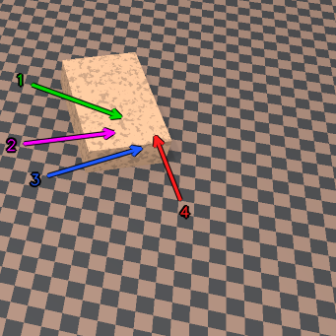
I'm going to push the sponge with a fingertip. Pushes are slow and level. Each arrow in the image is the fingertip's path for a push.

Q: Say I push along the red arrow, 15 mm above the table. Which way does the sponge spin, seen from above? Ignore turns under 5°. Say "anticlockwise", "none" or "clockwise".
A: anticlockwise
